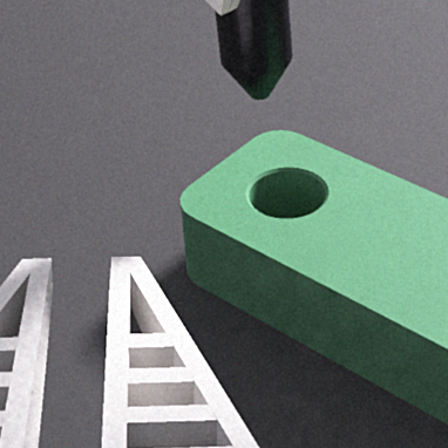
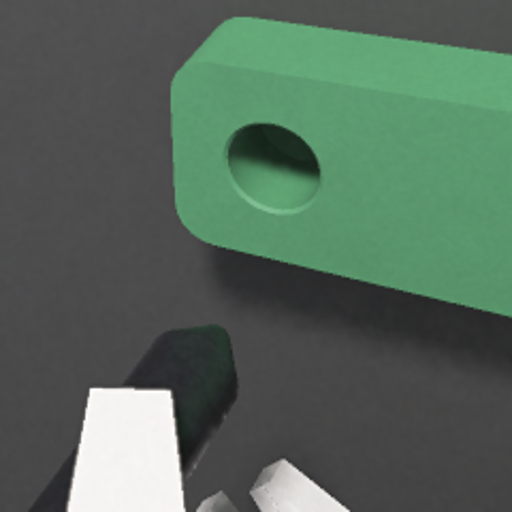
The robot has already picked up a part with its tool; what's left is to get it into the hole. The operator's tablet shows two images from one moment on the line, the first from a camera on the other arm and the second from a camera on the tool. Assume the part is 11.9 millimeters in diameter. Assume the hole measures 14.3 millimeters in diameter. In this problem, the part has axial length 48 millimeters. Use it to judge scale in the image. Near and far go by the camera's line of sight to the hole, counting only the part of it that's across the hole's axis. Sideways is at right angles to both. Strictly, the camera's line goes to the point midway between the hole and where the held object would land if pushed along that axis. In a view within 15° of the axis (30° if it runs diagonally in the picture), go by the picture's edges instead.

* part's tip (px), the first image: (260, 94)
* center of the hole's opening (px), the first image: (287, 192)
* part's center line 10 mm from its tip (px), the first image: (255, 42)
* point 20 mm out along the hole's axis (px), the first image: (284, 102)
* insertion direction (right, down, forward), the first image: [0.05, 0.83, 0.55]
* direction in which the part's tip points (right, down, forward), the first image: [0.09, 0.85, 0.52]
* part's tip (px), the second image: (218, 335)
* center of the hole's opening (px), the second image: (271, 169)
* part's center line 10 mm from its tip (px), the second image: (183, 387)
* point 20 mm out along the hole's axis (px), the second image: (223, 247)
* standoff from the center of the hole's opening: 26.8 mm
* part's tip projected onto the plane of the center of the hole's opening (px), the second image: (283, 219)
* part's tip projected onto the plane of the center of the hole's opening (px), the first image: (265, 219)
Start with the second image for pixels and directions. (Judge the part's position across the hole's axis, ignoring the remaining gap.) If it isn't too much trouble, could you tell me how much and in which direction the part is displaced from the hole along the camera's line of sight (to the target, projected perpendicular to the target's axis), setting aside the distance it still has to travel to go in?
6.8 mm away from the camera
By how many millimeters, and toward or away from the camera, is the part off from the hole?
6.8 mm away from the camera.
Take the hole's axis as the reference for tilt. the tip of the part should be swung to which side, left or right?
left
